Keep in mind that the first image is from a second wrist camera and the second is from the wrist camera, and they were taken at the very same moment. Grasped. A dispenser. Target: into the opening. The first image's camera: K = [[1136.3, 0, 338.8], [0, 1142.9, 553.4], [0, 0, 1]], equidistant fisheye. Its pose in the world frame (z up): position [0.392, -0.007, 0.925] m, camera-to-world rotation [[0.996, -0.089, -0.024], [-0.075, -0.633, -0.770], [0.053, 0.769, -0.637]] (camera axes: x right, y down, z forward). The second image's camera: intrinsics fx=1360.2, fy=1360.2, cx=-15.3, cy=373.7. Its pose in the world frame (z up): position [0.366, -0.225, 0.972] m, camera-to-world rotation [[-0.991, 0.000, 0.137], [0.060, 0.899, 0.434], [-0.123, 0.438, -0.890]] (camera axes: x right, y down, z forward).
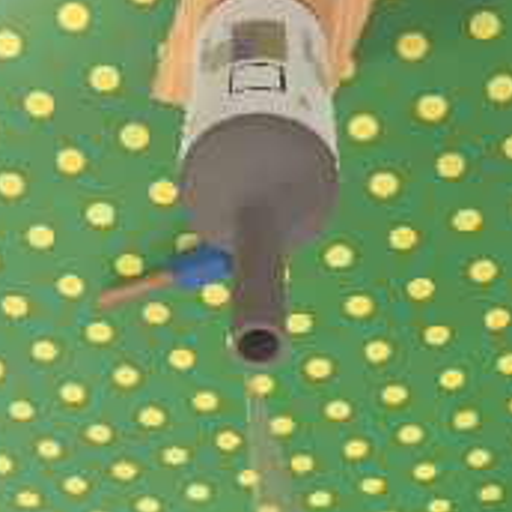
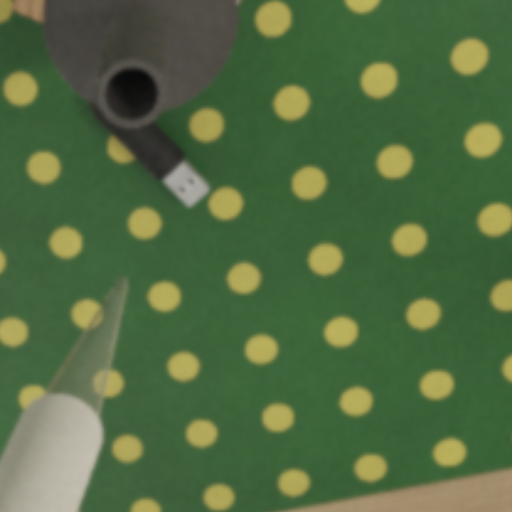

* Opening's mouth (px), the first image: (259, 345)
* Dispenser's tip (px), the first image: (249, 376)
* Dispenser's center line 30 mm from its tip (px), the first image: (272, 489)
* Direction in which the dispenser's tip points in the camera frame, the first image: [-0.19, -0.72, 0.66]
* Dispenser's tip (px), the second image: (122, 281)
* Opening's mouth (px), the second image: (131, 94)
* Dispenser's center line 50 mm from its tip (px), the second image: (56, 442)
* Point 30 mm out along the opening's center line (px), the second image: (126, 143)
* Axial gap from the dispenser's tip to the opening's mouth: 34.3 mm
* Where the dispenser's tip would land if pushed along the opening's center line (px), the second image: (129, 210)
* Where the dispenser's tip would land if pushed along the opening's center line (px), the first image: (249, 265)
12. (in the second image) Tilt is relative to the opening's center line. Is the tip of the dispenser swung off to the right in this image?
Yes.
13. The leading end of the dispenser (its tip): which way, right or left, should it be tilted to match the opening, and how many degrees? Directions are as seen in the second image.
Left, 8°
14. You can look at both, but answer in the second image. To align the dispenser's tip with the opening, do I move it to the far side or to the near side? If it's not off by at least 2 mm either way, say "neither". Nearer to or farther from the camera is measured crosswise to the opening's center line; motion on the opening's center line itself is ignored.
Near side
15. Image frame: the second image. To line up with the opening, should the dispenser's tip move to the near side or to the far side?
Near side
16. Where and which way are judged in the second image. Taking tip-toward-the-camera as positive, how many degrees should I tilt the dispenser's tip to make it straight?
-3 degrees
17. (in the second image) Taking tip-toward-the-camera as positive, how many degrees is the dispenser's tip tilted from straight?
3 degrees
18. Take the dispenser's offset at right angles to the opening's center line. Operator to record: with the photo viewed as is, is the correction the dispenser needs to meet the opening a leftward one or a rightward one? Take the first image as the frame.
Rightward
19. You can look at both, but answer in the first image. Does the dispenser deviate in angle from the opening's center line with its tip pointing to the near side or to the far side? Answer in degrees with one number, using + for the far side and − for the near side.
3
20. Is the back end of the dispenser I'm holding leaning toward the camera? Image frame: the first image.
Yes.
